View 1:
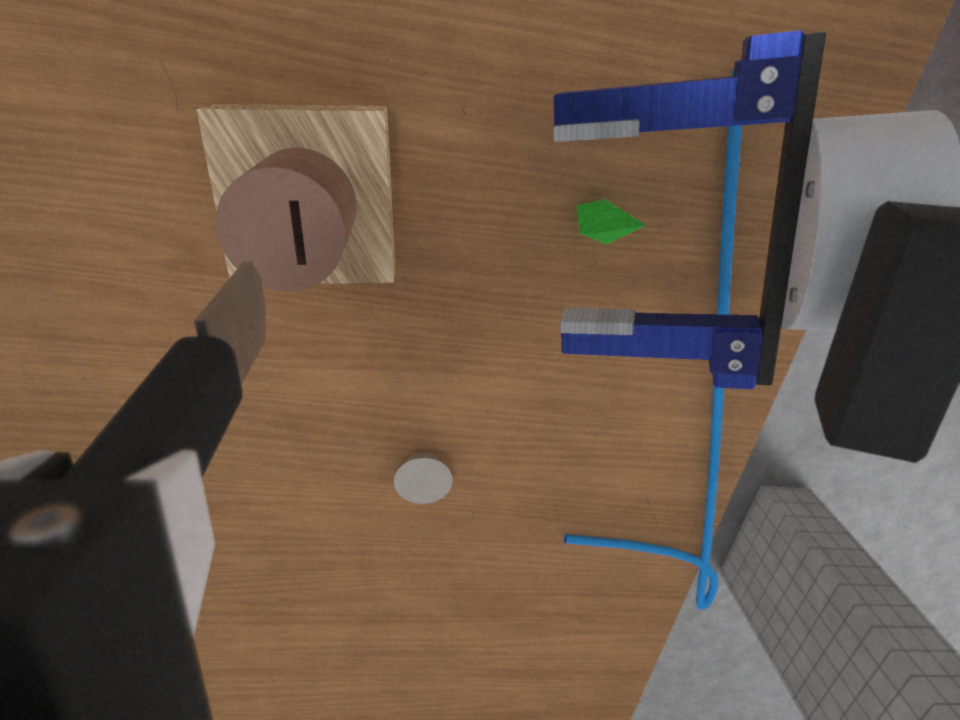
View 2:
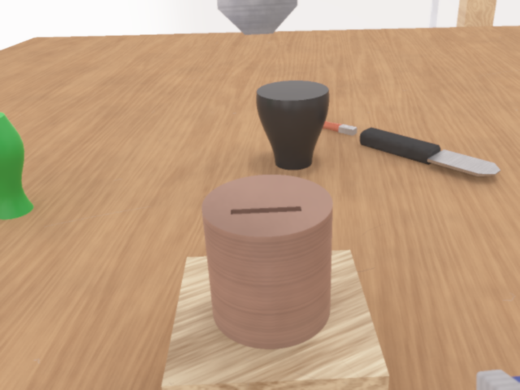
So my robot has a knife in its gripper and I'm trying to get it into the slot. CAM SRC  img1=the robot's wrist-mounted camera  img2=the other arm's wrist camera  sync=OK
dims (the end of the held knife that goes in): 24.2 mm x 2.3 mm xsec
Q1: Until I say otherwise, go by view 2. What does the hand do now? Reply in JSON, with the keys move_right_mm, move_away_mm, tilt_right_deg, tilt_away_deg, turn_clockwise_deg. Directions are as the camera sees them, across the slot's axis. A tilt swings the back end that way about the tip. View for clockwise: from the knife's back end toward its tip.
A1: {"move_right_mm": -0.1, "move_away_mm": 0.3, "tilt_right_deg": 0, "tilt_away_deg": 0, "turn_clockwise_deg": 0}

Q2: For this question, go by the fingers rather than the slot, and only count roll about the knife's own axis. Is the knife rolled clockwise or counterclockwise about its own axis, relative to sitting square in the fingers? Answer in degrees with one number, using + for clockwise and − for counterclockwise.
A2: 1.1
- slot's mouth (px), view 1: [297, 233]
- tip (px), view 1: [261, 291]
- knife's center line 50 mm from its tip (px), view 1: [207, 374]
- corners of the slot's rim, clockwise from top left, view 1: [288, 200], [298, 200], [306, 265], [297, 265]
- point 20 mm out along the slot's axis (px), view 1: [288, 249]
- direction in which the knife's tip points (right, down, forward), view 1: [-0.09, -0.48, 0.88]
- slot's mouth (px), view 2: [265, 210]
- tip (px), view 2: [258, 34]
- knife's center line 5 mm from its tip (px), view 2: [258, 17]
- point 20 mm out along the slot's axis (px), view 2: [263, 159]
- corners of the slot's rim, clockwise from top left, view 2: [231, 209], [300, 206], [301, 211], [230, 214]
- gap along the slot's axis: 62.3 mm
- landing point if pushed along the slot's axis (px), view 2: [266, 210]
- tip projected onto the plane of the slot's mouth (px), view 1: [298, 233]
